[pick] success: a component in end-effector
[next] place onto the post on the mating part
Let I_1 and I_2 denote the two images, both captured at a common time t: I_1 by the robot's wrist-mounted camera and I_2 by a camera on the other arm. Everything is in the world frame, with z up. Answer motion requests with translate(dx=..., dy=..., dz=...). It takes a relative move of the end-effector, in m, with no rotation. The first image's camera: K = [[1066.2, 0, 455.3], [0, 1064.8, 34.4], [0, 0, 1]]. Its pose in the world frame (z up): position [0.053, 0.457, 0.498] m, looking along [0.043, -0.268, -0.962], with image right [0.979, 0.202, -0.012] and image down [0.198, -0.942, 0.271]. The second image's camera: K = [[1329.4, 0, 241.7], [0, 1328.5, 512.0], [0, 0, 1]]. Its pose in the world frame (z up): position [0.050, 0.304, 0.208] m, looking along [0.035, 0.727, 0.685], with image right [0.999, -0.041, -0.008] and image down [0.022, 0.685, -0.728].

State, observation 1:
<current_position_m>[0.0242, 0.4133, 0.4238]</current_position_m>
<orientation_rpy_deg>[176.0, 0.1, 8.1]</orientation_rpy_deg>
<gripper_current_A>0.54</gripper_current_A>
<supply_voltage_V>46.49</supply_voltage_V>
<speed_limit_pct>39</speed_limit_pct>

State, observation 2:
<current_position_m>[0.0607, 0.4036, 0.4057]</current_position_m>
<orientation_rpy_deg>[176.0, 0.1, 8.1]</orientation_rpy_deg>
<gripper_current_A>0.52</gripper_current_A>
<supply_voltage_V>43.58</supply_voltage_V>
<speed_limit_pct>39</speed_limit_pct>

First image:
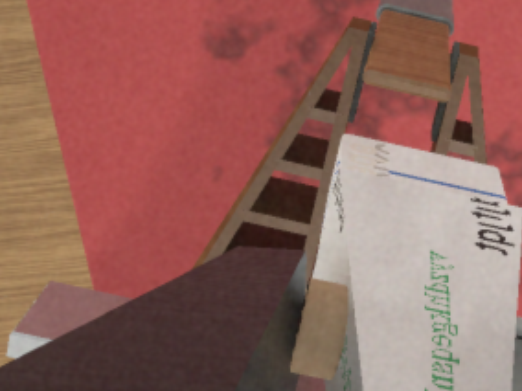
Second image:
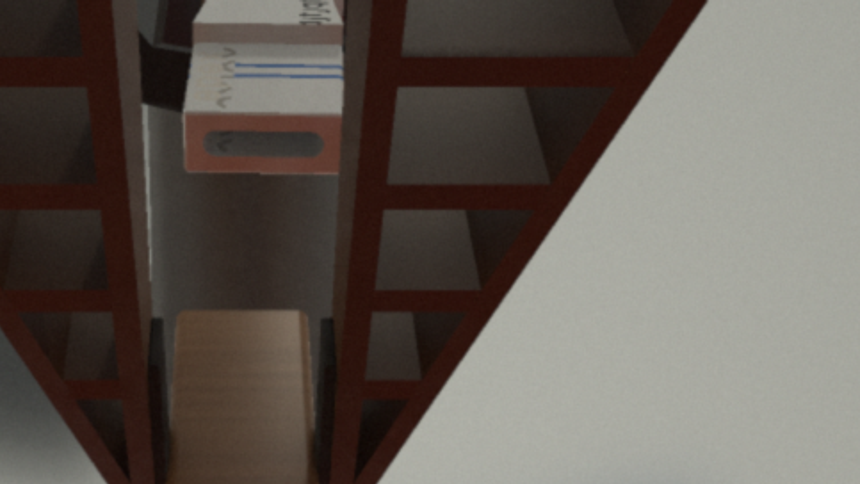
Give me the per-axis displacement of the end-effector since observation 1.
[0.0365, -0.0097, -0.0181]
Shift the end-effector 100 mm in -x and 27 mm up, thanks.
translate(dx=-0.1000, dy=0.0000, dz=0.0270)
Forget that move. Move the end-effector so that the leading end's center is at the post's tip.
translate(dx=-0.0031, dy=0.0002, dz=-0.0366)
